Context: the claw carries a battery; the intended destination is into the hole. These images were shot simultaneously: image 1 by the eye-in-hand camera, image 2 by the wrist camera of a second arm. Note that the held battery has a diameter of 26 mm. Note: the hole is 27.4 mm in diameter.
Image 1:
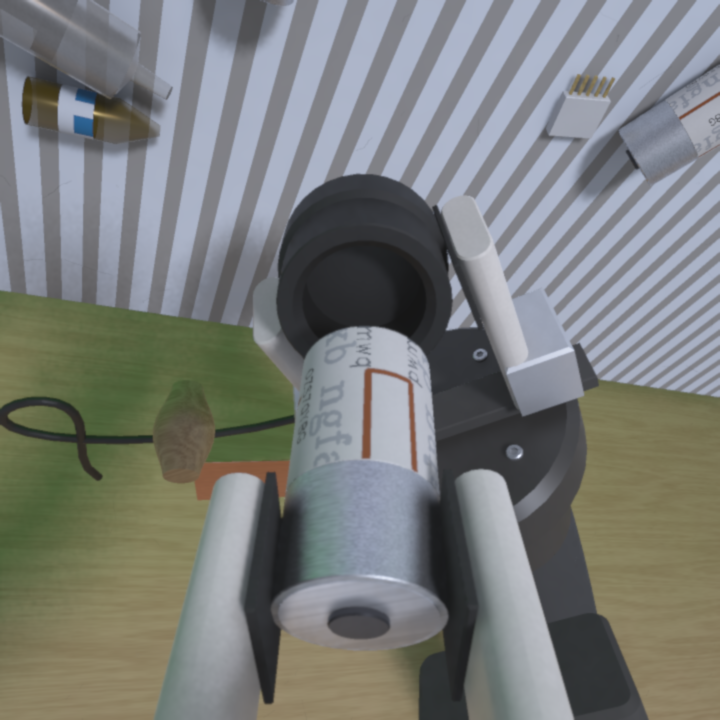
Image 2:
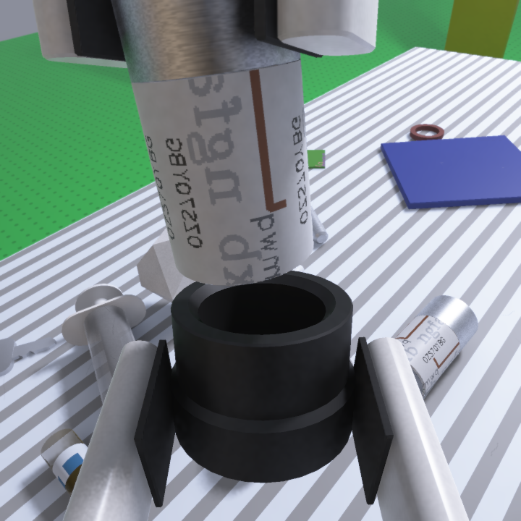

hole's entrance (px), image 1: [364, 308]
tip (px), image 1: [366, 373]
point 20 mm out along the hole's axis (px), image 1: [366, 359]
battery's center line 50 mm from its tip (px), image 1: [359, 618]
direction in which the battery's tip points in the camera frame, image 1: [0.03, -0.69, 0.72]
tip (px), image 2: [244, 250]
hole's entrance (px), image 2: [261, 298]
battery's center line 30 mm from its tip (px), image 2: [217, 78]
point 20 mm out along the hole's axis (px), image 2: [260, 206]
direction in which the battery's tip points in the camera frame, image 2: [0.12, 0.88, 0.46]
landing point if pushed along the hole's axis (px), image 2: [246, 314]
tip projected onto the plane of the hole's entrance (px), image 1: [364, 339]
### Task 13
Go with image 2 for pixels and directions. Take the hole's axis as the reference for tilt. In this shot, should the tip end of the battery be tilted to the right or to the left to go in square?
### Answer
It should be tilted to the left.
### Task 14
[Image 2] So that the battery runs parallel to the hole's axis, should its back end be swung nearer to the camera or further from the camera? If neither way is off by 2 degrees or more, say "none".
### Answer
further
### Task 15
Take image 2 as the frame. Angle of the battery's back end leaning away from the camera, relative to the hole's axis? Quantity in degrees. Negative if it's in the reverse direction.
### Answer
-8
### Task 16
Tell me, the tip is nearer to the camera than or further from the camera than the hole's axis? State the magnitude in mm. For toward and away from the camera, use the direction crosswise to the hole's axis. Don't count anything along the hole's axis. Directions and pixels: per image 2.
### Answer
nearer, 7.2 mm
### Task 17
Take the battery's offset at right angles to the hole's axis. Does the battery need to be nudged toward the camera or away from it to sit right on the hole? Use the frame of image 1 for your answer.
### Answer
Toward it
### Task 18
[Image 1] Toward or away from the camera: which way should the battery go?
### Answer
Toward the camera
